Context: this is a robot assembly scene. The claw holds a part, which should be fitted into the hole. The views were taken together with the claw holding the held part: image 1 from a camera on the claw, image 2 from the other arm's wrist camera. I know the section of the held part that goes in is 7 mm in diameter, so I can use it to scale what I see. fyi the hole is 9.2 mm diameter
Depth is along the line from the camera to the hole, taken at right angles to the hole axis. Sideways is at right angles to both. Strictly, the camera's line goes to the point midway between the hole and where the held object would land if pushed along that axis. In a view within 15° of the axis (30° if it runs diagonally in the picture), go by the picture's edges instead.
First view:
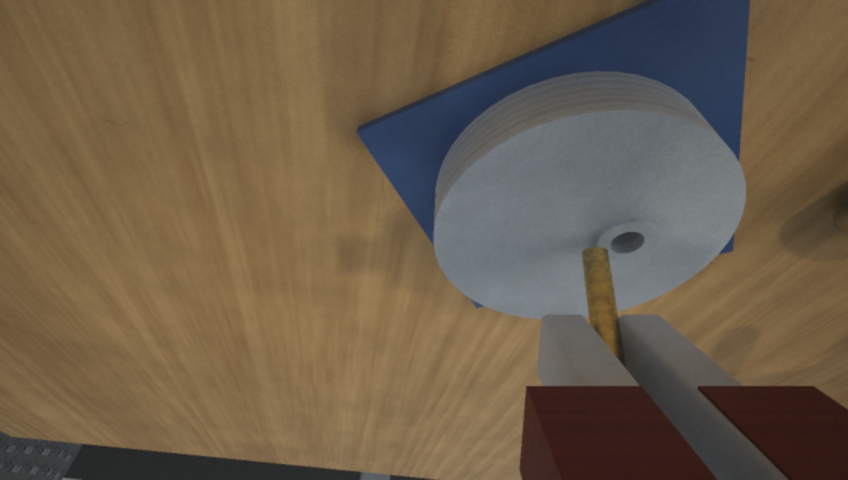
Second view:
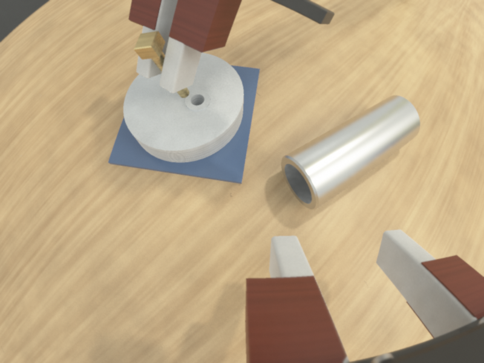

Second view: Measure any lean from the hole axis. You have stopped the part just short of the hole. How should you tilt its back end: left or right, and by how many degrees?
Right, 11°
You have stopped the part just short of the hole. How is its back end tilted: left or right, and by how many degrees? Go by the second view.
Left, 11°
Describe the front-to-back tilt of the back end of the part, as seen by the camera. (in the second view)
Leaning toward the camera
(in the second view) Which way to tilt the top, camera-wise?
Away from the camera.
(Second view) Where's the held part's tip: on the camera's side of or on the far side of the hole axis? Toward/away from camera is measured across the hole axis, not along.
Far side
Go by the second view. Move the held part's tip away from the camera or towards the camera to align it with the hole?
Towards
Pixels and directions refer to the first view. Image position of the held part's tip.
(594, 253)
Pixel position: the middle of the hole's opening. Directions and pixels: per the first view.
(627, 243)
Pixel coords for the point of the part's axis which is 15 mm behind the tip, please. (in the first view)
(601, 301)
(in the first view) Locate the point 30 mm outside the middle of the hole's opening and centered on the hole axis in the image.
(666, 337)
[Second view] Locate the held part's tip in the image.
(184, 93)
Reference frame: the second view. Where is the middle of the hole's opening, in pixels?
(197, 99)
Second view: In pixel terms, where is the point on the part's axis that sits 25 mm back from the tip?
(169, 72)
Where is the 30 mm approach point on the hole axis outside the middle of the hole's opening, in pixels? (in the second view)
(190, 69)
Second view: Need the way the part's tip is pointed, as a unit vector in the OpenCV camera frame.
[0.16, 0.17, 0.97]
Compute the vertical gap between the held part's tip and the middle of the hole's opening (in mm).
2.6
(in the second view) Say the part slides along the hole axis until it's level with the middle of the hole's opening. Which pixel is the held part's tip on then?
(185, 95)
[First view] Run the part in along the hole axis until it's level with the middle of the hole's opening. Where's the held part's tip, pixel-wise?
(592, 246)
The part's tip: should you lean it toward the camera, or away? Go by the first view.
away
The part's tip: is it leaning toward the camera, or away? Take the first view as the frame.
toward
